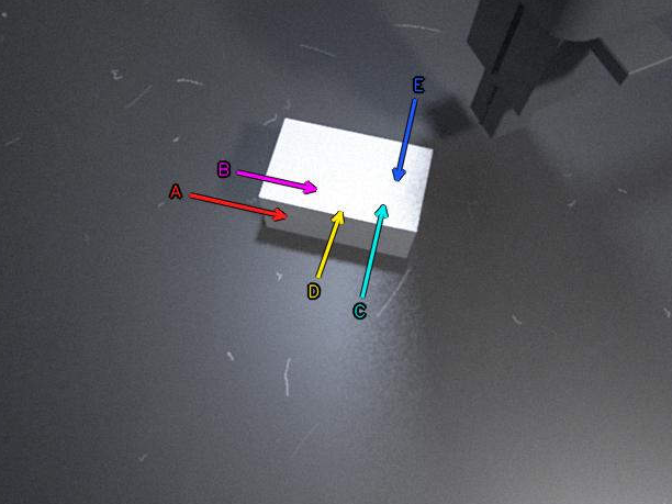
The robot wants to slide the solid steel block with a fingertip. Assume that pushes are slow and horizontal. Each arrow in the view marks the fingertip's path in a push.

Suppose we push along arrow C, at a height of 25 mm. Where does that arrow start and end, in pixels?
From (362, 296) to (383, 206)

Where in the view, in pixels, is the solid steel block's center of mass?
(346, 189)

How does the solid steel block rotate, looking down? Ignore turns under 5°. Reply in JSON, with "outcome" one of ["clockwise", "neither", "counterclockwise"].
{"outcome": "counterclockwise"}
